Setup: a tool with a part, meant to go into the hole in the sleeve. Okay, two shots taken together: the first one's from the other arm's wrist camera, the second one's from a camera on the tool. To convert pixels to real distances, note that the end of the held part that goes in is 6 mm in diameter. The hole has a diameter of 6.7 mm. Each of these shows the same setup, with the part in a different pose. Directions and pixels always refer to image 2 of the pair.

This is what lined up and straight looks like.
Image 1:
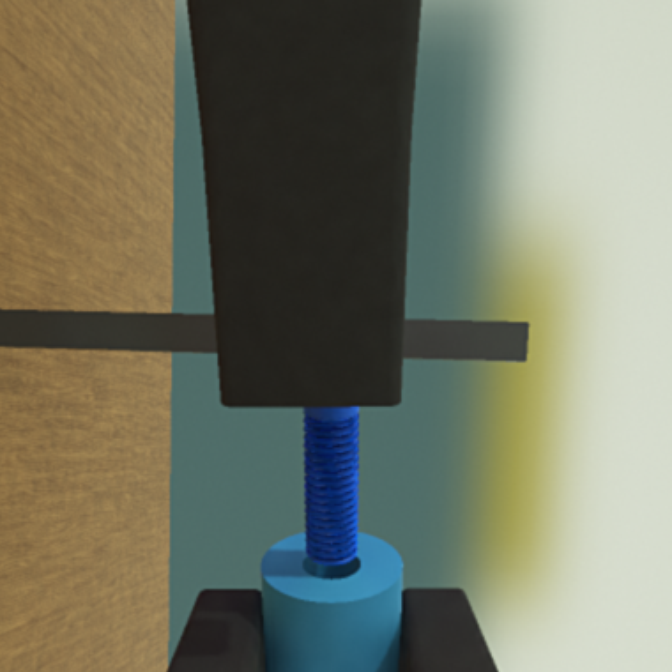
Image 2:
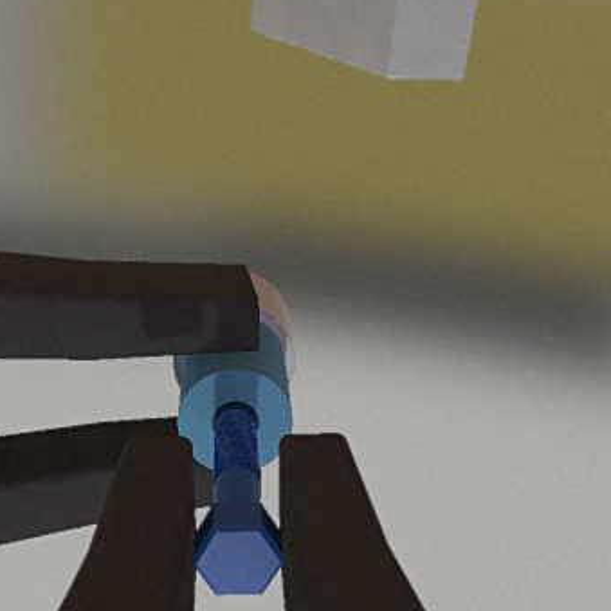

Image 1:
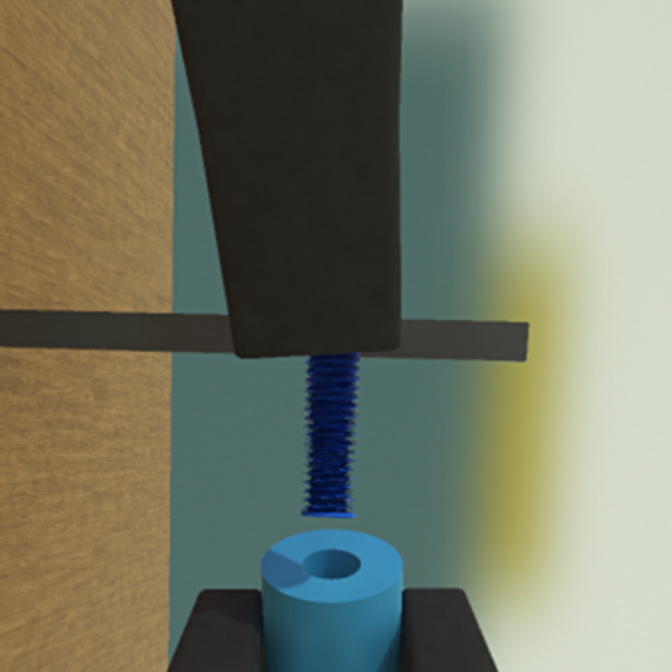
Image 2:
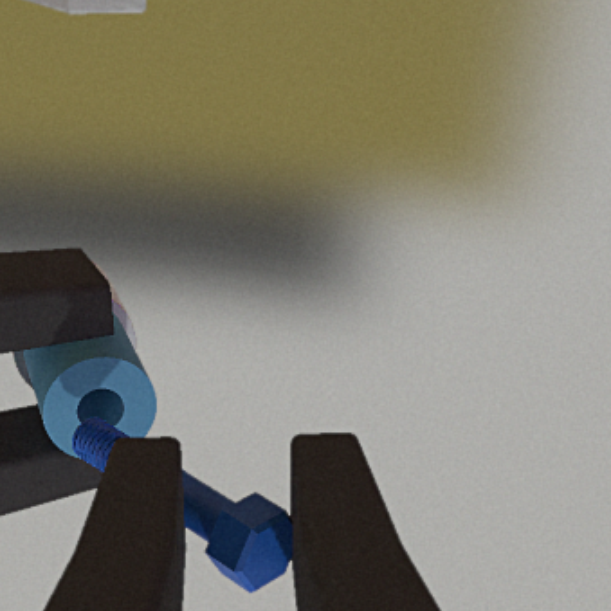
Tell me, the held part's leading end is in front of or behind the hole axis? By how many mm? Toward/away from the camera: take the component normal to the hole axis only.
In front, 1 mm

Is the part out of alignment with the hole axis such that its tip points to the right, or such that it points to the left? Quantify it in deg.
Left, 25°

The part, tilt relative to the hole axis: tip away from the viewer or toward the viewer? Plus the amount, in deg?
Toward, 9°
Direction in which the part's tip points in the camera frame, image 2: [-0.68, -0.42, 0.60]

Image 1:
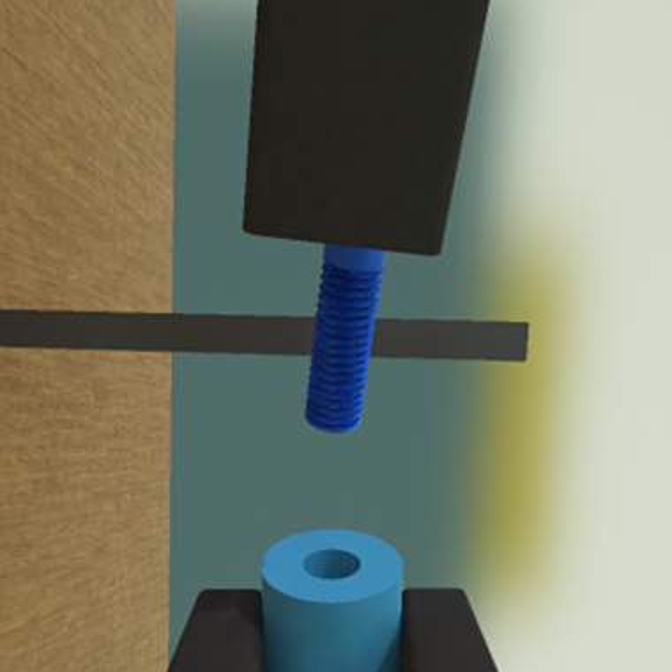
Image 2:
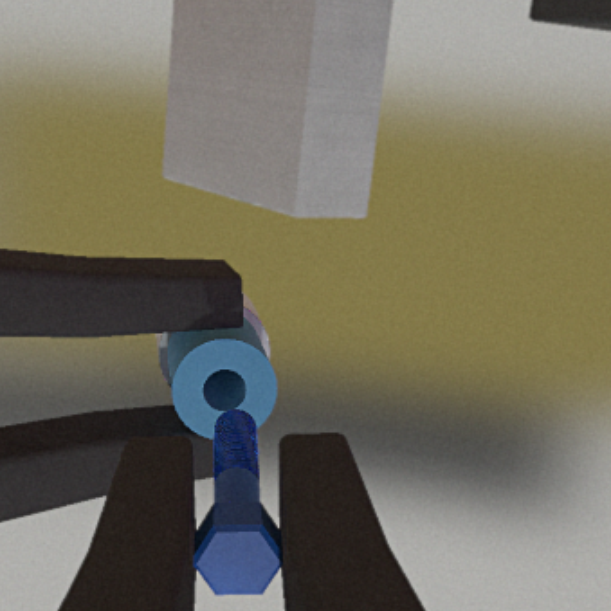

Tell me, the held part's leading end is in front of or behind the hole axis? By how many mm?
0 mm

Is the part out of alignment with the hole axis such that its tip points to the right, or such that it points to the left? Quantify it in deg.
Right, 6°

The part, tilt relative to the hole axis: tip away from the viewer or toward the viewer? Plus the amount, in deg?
Toward, 6°
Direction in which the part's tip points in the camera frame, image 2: [-0.01, -0.49, 0.87]
